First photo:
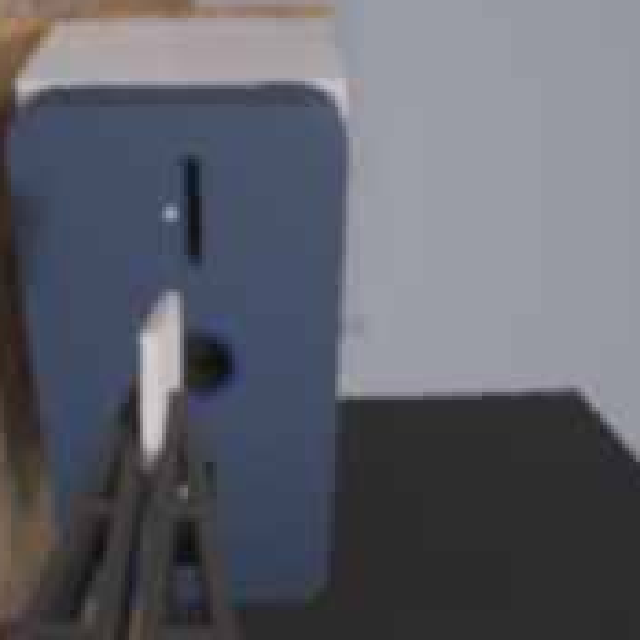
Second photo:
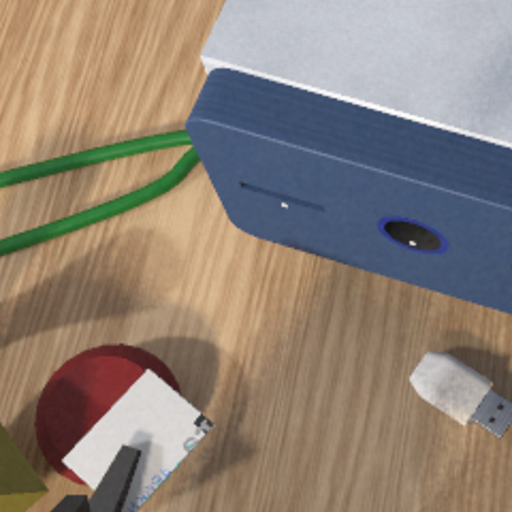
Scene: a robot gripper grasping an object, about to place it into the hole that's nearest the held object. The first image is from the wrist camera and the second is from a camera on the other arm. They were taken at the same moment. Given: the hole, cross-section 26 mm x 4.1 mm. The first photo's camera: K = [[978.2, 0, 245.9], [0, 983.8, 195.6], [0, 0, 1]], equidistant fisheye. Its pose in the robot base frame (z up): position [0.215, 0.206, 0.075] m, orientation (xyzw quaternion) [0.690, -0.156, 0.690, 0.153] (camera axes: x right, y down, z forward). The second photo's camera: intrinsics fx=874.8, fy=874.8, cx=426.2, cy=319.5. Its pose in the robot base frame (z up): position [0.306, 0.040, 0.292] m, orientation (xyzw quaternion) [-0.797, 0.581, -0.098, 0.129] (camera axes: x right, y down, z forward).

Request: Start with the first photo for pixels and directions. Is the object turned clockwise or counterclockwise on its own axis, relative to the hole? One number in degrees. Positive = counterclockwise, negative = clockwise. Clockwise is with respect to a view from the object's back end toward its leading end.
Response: 0
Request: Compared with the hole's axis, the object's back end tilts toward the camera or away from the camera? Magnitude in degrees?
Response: Toward, 21°
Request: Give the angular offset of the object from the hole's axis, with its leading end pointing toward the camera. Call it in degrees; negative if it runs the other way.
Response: -21
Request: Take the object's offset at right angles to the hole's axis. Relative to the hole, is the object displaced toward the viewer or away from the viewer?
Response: Toward the viewer
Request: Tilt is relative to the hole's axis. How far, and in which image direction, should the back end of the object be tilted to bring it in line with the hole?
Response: 3° to the right
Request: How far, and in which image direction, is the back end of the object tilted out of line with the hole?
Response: 3° to the left
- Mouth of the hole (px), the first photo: (192, 212)
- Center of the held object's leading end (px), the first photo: (173, 368)
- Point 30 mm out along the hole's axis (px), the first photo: (184, 283)
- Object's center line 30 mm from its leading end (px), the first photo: (152, 424)
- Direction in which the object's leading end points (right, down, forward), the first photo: [0.01, -0.07, 1.00]
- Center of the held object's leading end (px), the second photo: (182, 396)
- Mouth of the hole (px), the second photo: (282, 197)
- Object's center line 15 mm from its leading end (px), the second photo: (142, 439)
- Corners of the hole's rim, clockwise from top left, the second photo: (239, 181), (324, 206), (325, 212), (242, 187)
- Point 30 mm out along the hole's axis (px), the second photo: (244, 289)
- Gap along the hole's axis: 63.7 mm
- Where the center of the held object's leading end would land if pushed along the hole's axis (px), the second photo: (268, 192)
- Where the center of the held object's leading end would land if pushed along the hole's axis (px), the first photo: (192, 194)
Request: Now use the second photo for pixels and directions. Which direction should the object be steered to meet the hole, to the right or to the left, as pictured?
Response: It should be steered to the right.
